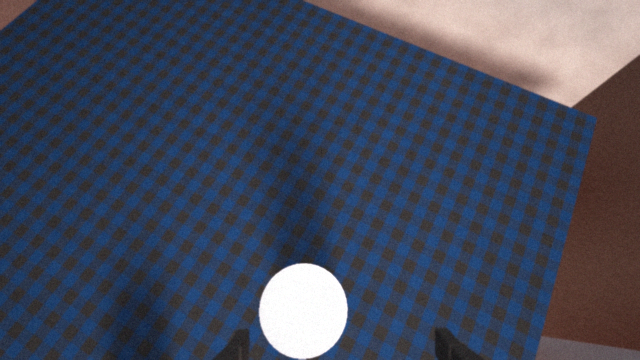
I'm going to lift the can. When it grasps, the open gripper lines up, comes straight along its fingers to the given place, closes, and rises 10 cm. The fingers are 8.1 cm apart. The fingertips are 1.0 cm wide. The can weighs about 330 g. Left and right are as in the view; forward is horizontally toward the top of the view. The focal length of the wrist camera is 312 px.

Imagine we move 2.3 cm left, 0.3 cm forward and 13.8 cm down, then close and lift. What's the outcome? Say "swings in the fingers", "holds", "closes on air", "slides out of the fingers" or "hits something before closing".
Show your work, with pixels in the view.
Open fingertips: [256, 319] and [352, 319]
Their height above the table: 8.7 cm
Way in: clear.
The fingers overlap it by 3.9 cm from their tips.
Width at the pads: 6.4 cm
Once gripped, the pads press on it about 5° from head-on.
Weight: about 330 g
Center of mass: [306, 307]
The pads can hold that.
Answer: holds

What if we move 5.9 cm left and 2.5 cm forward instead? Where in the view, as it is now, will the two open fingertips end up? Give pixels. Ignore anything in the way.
[127, 284] and [301, 282]

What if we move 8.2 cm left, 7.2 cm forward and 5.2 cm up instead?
[13, 140] and [233, 139]

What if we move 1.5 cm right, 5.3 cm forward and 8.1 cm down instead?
[298, 250] and [407, 249]
